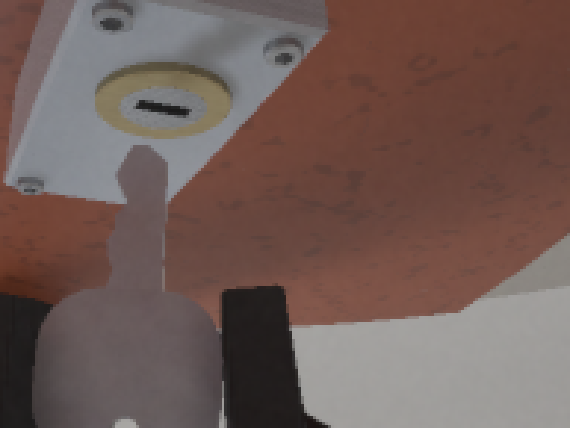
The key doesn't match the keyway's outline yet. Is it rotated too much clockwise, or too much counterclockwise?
It's rotated too much counterclockwise.

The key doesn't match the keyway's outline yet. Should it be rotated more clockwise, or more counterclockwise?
It should be rotated more clockwise.

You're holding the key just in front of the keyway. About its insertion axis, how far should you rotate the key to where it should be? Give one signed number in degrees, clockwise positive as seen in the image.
+22°

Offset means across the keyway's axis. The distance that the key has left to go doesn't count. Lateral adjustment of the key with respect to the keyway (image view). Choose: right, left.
Right

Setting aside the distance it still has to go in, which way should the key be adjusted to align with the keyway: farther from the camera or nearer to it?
Farther

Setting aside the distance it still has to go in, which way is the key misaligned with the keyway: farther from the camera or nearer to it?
Nearer

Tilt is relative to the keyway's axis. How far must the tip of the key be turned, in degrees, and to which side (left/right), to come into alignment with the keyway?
2 degrees, left

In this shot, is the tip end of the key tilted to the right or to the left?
It's tilted to the right.

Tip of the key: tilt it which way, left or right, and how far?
2° to the left
